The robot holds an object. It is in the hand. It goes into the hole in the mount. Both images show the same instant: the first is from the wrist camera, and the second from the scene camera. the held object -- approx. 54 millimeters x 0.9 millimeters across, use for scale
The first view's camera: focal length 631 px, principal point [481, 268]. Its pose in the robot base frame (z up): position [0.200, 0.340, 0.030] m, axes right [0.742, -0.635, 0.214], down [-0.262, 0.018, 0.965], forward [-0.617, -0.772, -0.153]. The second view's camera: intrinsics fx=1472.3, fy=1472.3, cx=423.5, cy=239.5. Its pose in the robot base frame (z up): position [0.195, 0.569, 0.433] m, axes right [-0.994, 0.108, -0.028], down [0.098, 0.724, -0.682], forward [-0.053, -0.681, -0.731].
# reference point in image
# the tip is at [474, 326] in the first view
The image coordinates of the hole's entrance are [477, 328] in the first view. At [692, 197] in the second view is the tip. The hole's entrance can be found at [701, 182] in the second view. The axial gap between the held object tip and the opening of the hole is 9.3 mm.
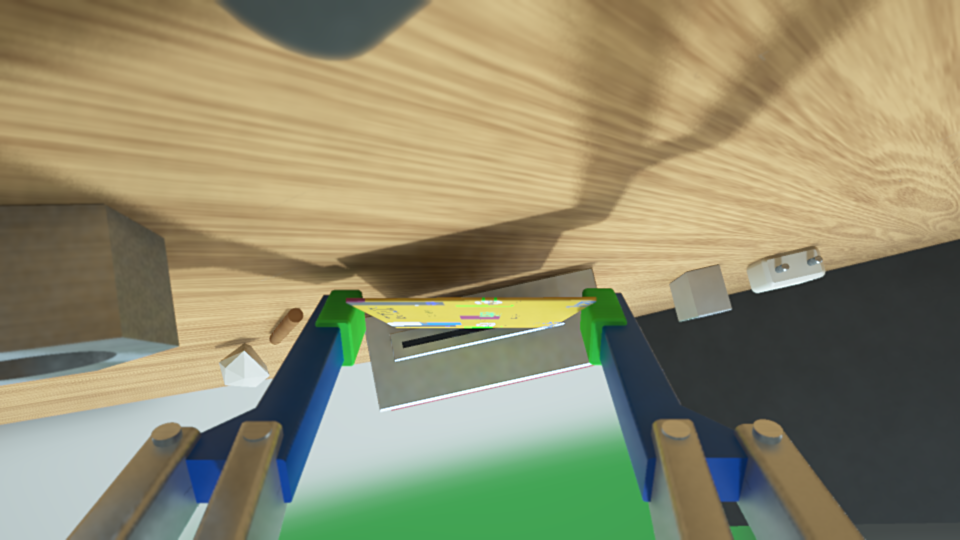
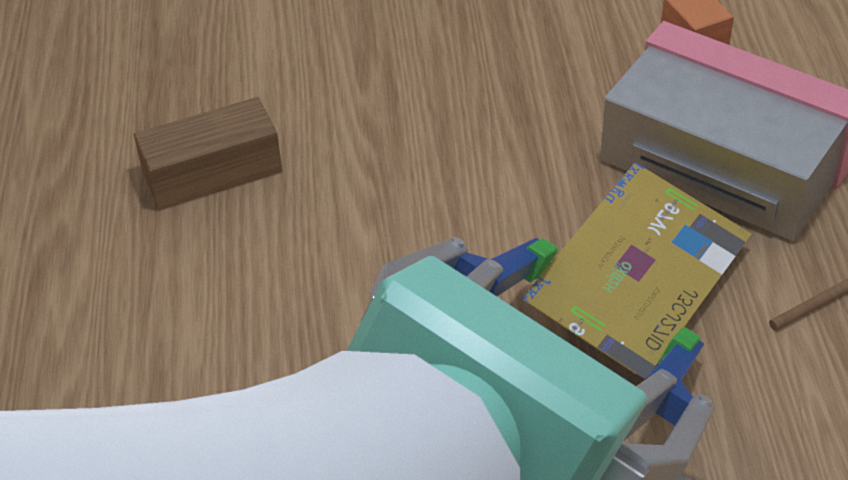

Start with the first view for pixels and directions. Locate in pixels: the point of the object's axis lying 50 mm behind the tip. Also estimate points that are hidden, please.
[472, 314]

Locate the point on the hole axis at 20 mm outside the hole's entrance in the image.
[476, 325]

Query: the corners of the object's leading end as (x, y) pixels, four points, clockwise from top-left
[401, 325], [547, 324], [547, 327], [401, 328]

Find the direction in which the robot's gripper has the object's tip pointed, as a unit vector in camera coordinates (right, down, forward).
[0.00, 0.16, 0.99]

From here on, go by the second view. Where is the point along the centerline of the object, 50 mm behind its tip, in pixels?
[630, 277]

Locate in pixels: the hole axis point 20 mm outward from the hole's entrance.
[678, 212]

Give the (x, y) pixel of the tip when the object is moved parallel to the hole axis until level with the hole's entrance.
[703, 183]

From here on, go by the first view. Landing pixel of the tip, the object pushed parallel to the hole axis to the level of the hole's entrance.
[474, 328]

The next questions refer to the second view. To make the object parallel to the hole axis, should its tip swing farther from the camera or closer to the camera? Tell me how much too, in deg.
0°

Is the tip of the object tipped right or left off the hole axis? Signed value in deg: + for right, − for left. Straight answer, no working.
1

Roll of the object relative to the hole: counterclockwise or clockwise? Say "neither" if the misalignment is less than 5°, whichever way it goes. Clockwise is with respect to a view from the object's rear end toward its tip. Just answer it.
clockwise

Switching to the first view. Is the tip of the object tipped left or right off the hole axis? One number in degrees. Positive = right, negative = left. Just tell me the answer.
-1
